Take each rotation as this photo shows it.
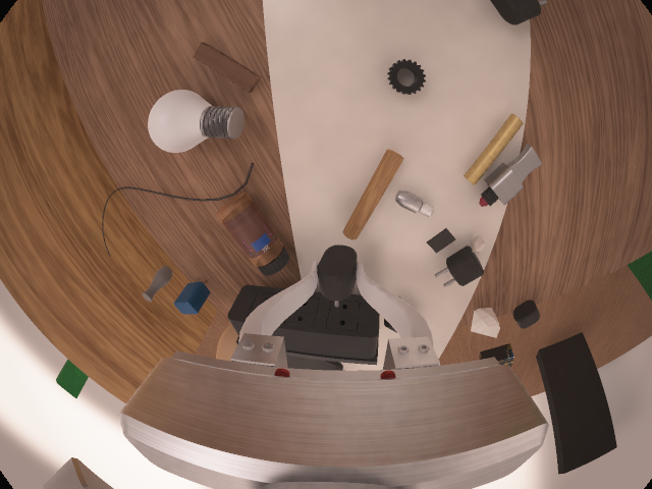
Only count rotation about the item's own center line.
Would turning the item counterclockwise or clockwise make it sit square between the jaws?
counterclockwise
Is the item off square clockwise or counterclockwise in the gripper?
clockwise
